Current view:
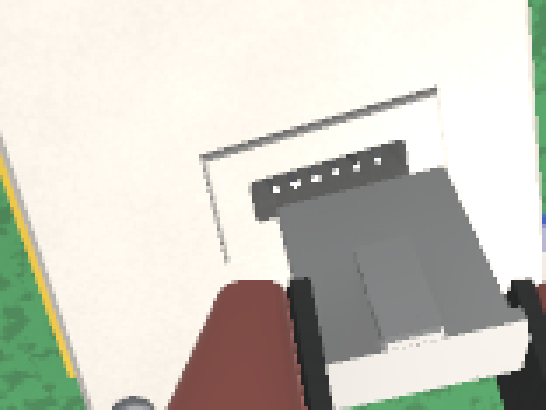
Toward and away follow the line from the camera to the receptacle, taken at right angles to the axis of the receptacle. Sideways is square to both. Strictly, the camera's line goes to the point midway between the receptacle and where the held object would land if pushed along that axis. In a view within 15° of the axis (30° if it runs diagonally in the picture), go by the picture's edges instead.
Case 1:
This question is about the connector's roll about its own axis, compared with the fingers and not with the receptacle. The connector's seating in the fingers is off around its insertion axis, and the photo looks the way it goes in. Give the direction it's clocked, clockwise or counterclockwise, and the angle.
counterclockwise, 17°
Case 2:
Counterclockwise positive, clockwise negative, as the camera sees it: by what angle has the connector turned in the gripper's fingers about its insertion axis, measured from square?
17°
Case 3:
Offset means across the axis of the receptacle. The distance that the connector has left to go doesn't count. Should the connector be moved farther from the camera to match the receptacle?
Yes
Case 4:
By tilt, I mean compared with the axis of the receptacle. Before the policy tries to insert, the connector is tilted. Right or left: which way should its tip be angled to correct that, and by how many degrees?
Left, 6 degrees
